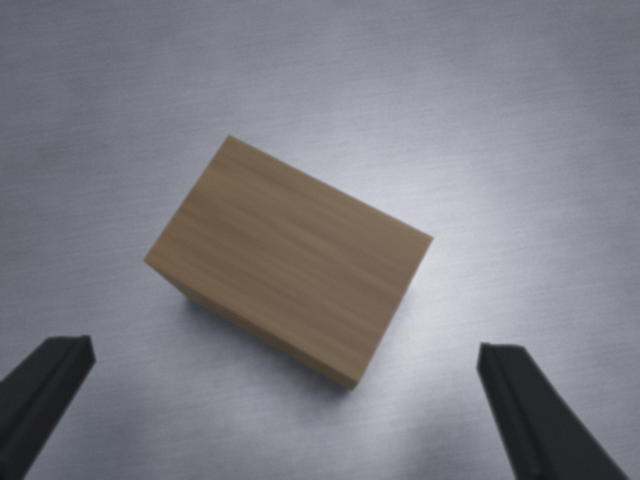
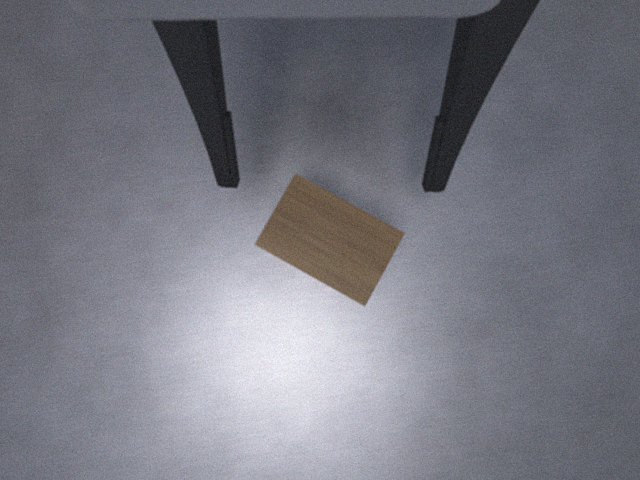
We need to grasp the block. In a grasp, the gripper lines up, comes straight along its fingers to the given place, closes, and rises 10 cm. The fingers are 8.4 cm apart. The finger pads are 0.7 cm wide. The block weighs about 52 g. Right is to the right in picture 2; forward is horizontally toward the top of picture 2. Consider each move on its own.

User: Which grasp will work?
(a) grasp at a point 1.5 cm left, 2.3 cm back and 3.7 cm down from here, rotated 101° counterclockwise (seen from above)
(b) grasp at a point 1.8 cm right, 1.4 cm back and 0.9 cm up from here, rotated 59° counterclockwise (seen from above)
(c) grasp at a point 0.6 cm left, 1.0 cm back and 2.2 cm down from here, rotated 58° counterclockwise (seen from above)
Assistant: (c)
